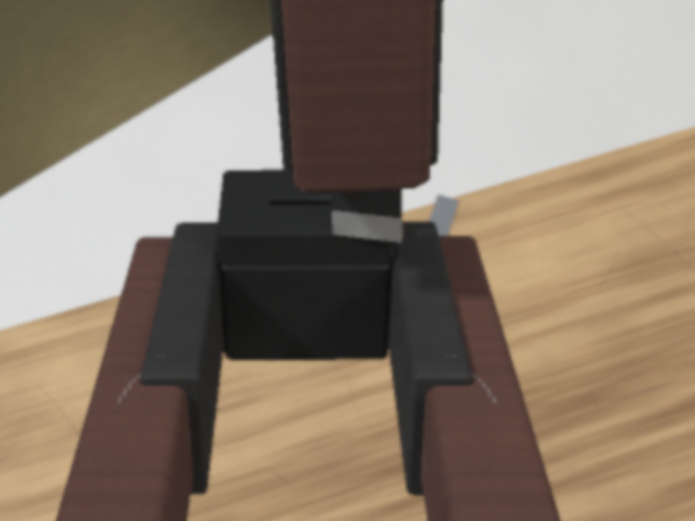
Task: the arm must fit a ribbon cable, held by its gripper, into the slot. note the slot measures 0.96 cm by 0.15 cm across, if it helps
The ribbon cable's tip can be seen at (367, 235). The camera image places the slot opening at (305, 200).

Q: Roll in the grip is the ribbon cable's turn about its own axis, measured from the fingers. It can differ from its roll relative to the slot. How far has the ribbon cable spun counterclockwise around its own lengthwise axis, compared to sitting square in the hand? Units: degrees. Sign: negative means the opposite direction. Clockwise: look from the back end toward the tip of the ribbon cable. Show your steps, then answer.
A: Across its tip, its midline runs from (333, 231) to (401, 239)
Square in the fingers, that would run from (333, 237) to (401, 234)
So it's rolled about 14° clockwise
Answer: -14
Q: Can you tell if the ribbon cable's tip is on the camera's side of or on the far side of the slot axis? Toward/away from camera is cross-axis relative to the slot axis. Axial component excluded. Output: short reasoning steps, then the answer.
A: Tip at (367, 235), slot at (305, 200)
Gap along the axis ≈ 0.3 mm
Pushed straight in, it lands at (367, 237)
Its miss has a component of 35.7 px towards the camera
Scale that way ≈ 4.38 px/mm
Offset = 35.7 / 4.38 = 8.2 mm
Answer: camera's side
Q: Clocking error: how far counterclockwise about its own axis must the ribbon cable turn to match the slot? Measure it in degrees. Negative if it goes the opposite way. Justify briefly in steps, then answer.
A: Across its tip, its midline runs from (333, 231) to (401, 239)
Matched to the slot, that would run from (333, 237) to (401, 234)
So it's rolled about 14° clockwise
Answer: 14
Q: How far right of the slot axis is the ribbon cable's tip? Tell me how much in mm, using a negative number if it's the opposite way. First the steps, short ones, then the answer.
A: Tip at (367, 235), slot at (305, 200)
Gap along the axis ≈ 0.3 mm
Pushed straight in, it lands at (367, 237)
Its miss has a component of 62.7 px right
Scale that way ≈ 7.29 px/mm
Offset = 62.7 / 7.29 = 8.6 mm
Answer: 8.6
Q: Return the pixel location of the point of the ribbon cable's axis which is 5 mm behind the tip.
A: (366, 206)
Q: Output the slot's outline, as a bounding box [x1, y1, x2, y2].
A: [270, 197, 339, 204]
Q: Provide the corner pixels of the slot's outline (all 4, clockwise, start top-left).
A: (271, 198), (339, 197), (339, 203), (270, 204)
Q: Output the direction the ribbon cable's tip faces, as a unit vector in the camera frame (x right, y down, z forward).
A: [0.06, 0.81, 0.59]
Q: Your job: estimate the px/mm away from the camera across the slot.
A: 4.2
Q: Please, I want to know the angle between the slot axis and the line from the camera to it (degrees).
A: 54°
